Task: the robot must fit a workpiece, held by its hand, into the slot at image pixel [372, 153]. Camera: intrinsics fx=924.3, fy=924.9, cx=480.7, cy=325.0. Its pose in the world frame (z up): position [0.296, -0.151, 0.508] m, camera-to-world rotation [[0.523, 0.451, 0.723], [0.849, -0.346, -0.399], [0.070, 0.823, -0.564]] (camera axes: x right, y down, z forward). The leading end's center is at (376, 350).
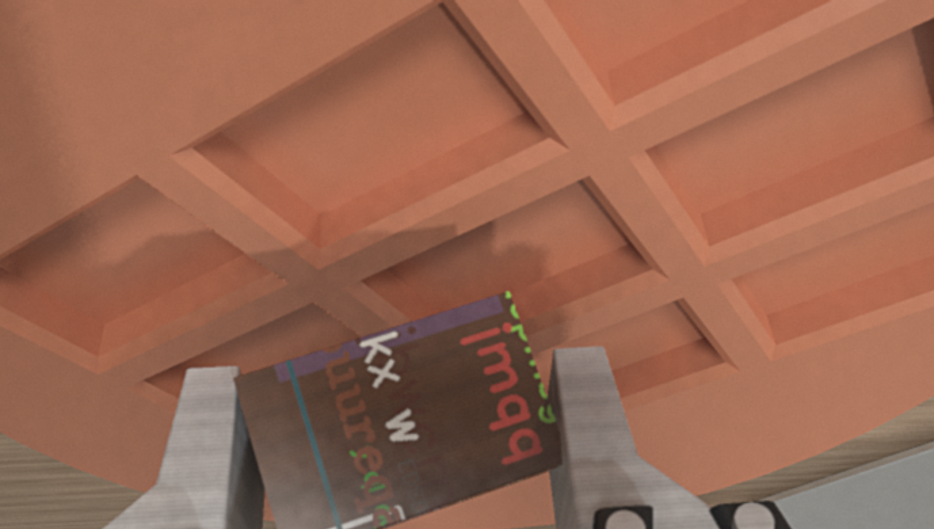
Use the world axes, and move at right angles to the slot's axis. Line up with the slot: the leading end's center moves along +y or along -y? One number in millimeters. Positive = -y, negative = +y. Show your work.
Move right ≈ -0.3 mm, along [0.60, 0.80, 0.00]
Move farther from the camera ≈ -20.4 mm, along [0.80, -0.60, 0.00]
y: -0.3 × 0.8 + -20.4 × -0.6 = 12.0 mm
Answer: -12.0
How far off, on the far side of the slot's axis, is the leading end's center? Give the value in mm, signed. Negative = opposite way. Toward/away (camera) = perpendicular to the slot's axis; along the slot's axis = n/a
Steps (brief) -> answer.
Leading end at (376, 350), slot at (372, 153)
Gap along the axis ≈ 19.4 mm
Pushed straight in, it lands at (375, 246)
Its miss has a component of 93.6 px farther from the camera
Scale that way ≈ 4.59 px/mm
Offset = 93.6 / 4.59 = 20.4 mm
Answer: 20.4
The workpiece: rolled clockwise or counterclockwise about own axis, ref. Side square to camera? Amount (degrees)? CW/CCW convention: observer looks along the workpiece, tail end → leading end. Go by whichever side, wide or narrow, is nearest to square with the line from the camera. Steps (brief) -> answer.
Across its leading end, its midline runs from (247, 391) to (499, 311)
Square to the camera, that would run from (248, 392) to (500, 310)
So it's rolled about 2° clockwise
Answer: clockwise, 2°
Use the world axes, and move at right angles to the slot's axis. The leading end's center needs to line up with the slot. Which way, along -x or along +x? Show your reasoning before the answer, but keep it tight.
Move right ≈ -0.3 mm, along [0.60, 0.80, 0.00]
Move farther from the camera ≈ -20.4 mm, along [0.80, -0.60, 0.00]
x: -0.3 × 0.6 + -20.4 × 0.8 = -16.5 mm
Answer: -x
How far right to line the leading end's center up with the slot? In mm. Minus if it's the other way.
-0.3
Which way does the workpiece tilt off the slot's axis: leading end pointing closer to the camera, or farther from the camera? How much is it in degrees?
closer, 21°
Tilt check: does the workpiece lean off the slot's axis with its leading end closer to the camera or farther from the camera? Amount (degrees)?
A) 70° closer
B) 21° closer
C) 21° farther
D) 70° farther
B
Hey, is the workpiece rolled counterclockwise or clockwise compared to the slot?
clockwise
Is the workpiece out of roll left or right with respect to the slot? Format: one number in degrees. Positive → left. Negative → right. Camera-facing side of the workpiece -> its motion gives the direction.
-32
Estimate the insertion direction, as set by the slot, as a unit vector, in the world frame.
[0.00, 0.00, -1.00]
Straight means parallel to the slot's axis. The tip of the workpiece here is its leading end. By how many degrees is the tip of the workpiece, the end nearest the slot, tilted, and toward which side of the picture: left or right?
17° to the left
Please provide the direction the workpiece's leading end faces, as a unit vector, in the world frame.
[-0.46, -0.03, -0.89]
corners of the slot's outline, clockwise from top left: (190, 158), (443, 12), (551, 147), (319, 258)
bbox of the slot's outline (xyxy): [190, 12, 551, 258]
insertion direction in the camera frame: [-0.07, -0.82, 0.56]
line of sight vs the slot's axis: 45°
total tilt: 27°
